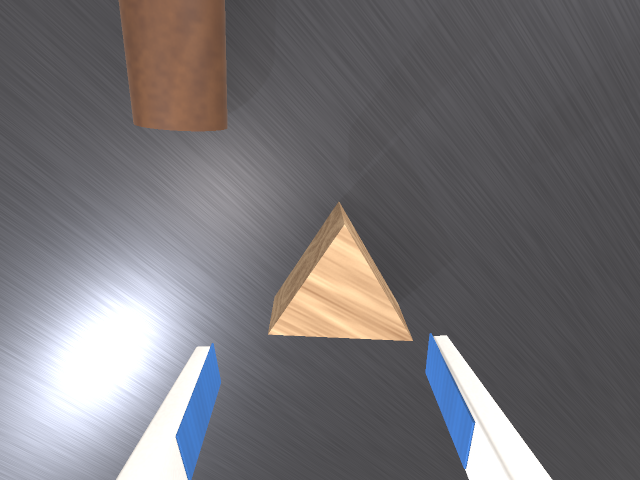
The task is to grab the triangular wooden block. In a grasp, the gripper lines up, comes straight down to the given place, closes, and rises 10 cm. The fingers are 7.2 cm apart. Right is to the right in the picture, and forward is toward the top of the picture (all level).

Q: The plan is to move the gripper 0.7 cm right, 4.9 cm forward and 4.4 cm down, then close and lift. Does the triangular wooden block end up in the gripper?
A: No

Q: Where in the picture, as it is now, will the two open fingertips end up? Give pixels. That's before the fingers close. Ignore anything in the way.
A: (248, 190) and (427, 182)

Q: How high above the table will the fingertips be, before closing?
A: 2.0 cm
